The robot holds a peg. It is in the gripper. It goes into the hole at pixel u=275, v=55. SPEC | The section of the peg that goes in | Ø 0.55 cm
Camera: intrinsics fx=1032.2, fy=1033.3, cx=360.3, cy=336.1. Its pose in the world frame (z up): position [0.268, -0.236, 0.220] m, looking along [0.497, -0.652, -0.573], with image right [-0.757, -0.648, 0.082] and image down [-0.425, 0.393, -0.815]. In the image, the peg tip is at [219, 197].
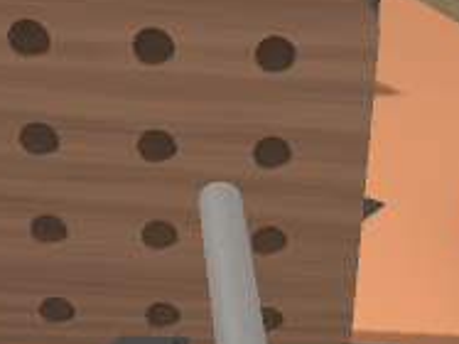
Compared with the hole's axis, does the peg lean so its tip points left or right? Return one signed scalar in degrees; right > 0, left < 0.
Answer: -10

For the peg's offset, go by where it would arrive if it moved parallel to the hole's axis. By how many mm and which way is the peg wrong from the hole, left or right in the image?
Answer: 5.5 mm left

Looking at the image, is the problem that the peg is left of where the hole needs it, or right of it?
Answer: It's left of it.

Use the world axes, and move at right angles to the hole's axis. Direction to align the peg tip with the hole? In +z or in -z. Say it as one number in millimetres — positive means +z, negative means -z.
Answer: 4.7

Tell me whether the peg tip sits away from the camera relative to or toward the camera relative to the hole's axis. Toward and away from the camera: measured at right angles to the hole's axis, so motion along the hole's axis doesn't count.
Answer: away

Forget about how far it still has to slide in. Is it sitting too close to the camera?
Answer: No

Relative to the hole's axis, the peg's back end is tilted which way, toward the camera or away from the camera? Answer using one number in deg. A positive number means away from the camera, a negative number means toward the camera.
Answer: 5

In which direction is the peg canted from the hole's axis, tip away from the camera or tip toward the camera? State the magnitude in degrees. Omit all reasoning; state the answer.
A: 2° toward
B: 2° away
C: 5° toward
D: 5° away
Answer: C

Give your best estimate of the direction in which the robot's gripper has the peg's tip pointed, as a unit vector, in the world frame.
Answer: [0.78, -0.61, 0.11]

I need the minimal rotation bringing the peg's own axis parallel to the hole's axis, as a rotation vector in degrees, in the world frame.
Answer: [5, 4, -9]

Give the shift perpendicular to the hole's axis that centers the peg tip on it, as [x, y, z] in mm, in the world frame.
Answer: [-4.4, -4.0, 4.7]
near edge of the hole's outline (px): [278, 36]
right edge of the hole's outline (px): [295, 58]
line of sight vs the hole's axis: 20°
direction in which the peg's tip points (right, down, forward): [-0.18, -0.66, 0.73]
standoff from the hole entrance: 40.3 mm
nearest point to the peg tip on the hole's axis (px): [266, 167]
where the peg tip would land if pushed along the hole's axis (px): [238, 81]
